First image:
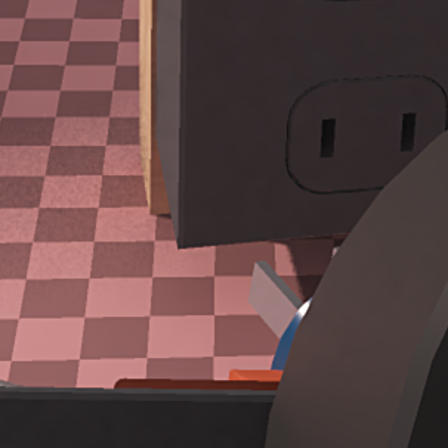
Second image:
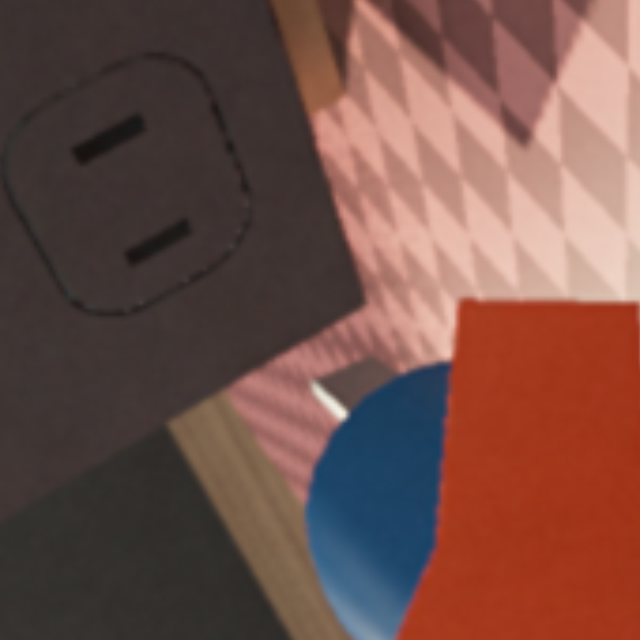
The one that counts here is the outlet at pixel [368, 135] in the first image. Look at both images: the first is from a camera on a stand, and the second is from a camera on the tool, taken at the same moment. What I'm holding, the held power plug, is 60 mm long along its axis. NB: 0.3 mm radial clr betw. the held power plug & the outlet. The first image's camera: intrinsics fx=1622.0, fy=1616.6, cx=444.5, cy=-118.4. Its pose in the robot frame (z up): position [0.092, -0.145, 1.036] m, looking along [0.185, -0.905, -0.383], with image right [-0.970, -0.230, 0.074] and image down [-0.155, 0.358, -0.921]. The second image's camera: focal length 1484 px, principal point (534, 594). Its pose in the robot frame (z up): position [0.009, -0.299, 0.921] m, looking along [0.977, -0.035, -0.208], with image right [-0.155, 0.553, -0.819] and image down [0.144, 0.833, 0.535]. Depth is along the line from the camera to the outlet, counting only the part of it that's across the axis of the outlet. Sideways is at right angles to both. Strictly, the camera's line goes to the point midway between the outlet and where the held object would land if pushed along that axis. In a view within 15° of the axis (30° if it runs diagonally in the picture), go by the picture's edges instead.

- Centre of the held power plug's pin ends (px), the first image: (294, 271)
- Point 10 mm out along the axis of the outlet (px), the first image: (382, 170)
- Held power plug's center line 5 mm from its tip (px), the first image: (312, 291)
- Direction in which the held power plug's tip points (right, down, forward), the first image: [-0.56, -0.36, 0.75]
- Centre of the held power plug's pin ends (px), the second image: (360, 431)
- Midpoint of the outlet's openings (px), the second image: (135, 193)
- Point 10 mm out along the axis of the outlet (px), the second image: (183, 252)
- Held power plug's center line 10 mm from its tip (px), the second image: (405, 474)
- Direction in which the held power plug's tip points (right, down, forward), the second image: [-0.49, -0.46, 0.74]
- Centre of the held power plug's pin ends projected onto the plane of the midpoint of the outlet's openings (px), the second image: (237, 282)
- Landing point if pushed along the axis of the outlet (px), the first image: (265, 174)
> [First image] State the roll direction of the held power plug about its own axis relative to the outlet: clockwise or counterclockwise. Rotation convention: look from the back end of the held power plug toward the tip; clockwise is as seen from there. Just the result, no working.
Clockwise
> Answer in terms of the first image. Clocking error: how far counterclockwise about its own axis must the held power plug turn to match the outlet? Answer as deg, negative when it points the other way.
+9
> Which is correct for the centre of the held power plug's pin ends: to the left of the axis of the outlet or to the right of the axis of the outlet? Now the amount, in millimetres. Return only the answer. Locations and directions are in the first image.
16.7 mm left
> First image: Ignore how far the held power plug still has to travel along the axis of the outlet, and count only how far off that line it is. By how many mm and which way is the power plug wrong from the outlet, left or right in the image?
16.7 mm left
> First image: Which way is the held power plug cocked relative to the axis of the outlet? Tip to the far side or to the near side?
Near side
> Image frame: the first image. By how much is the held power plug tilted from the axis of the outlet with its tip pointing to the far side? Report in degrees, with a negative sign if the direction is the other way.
-6
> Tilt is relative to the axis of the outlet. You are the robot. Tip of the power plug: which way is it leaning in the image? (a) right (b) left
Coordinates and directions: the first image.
b
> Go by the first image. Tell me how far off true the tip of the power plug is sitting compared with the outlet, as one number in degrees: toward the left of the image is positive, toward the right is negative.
18°
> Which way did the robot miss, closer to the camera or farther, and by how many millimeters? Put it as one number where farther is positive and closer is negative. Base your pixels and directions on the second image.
+16.5 mm
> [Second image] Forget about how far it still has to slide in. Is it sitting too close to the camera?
No
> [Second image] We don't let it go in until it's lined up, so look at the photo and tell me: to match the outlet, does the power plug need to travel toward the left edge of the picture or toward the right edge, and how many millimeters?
Toward the left edge, 2.2 mm
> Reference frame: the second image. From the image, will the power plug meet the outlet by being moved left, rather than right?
Yes
